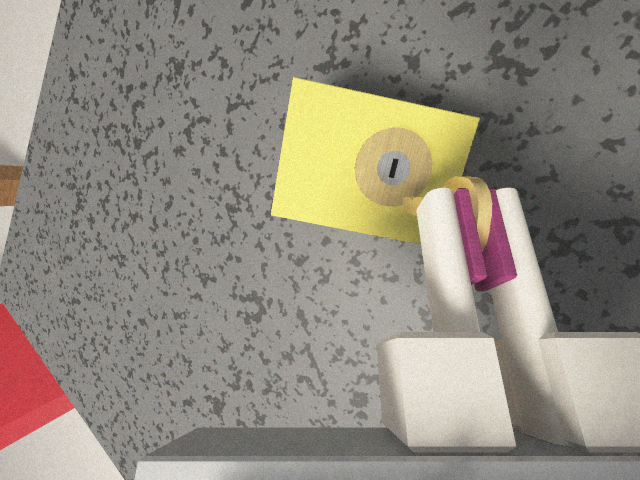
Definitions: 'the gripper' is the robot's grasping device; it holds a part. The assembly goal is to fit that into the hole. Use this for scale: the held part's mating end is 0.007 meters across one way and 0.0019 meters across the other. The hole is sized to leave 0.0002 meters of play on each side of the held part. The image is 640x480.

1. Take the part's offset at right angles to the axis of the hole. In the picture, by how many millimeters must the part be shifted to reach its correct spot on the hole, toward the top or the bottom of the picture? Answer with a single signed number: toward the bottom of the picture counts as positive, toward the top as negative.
-11 mm
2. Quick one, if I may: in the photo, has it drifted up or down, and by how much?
Down, 11 mm
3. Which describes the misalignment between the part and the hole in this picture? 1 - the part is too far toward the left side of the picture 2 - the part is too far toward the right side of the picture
2
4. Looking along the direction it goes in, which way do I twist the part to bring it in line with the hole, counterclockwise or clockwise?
Twist it 11° clockwise.
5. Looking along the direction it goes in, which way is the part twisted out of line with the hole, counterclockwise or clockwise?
It's twisted 11° counterclockwise out of line.
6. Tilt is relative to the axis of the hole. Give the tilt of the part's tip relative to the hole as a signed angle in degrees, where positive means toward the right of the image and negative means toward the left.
-3°
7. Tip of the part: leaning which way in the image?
Left
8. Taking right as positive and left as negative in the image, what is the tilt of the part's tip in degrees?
-3°
